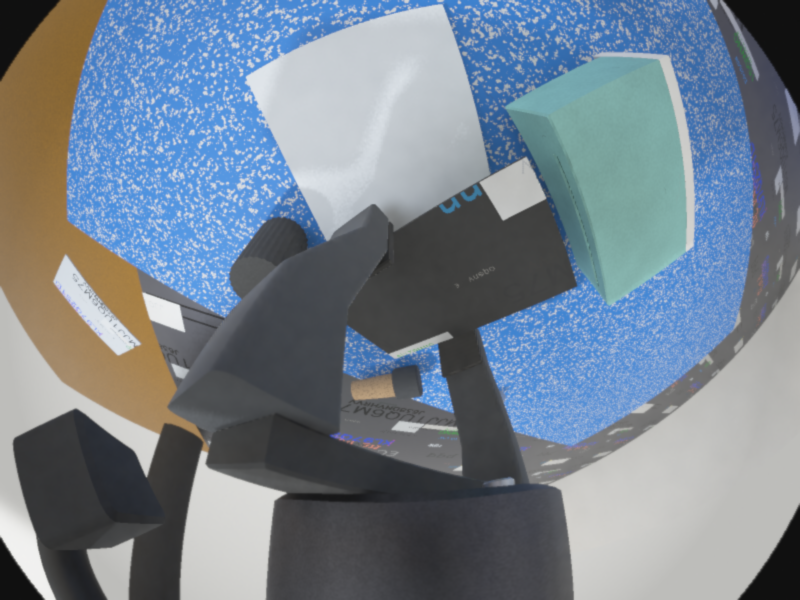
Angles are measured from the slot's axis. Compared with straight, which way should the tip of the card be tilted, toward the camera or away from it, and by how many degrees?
Away from the camera, 6°

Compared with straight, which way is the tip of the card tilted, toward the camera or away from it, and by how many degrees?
Toward the camera, 6°

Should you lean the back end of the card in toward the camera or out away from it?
toward

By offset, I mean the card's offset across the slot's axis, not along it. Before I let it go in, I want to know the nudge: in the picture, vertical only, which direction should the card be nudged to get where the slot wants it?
Down

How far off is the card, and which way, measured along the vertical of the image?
4 mm toward the top

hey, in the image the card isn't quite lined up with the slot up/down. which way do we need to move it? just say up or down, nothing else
down

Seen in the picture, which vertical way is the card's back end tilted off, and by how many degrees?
Up, 6°

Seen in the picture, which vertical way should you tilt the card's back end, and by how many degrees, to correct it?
Down, 6°

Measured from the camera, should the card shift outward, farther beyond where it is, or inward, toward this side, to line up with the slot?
Outward

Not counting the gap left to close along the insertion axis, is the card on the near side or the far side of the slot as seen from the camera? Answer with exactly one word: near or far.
near

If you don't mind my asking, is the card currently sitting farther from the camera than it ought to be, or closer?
closer
